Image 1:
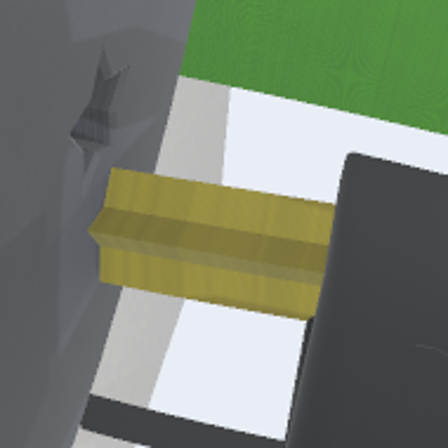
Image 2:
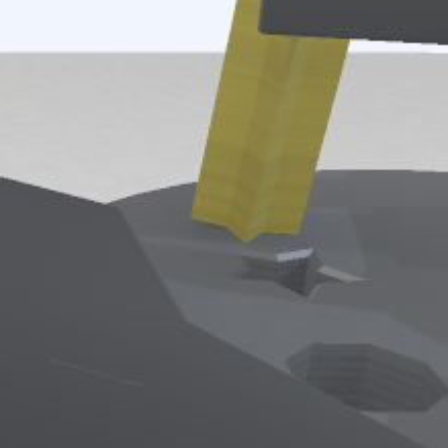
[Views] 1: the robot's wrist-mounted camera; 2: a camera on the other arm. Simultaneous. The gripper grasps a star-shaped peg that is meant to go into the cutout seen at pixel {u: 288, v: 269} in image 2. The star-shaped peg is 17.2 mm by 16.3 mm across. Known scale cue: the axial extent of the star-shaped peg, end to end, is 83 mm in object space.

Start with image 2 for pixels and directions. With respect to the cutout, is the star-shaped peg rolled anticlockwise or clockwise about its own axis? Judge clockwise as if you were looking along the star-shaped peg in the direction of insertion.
Clockwise
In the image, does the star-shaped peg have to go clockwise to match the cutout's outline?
No.
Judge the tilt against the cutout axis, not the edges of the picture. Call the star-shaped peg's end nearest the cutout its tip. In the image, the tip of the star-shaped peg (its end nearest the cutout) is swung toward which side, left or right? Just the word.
left
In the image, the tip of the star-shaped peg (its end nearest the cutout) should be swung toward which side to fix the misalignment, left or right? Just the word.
right
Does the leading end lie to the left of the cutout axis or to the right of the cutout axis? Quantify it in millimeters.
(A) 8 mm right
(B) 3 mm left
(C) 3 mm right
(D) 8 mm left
D
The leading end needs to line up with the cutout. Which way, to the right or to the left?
Right
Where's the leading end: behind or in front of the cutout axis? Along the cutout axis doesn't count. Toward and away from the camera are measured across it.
Behind
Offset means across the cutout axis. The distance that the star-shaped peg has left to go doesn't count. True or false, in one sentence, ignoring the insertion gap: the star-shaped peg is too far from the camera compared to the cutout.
True, it is too far from the camera.
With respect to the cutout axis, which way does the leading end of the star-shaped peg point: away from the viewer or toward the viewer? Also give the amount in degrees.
Away, 5°
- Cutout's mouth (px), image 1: (100, 119)
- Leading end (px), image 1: (112, 223)
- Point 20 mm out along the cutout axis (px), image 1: (242, 150)
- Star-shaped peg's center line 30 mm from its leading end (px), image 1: (304, 256)
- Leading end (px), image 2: (243, 218)
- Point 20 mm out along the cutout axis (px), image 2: (310, 137)
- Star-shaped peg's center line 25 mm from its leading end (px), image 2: (279, 68)
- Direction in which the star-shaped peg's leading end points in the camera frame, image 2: [-0.09, 0.84, 0.54]
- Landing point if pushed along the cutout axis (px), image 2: (242, 224)
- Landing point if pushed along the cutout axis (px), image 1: (106, 221)
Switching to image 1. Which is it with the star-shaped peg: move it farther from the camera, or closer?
Move it closer to the camera, 13 mm.
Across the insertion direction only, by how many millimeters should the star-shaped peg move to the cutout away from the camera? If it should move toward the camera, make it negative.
-13 mm
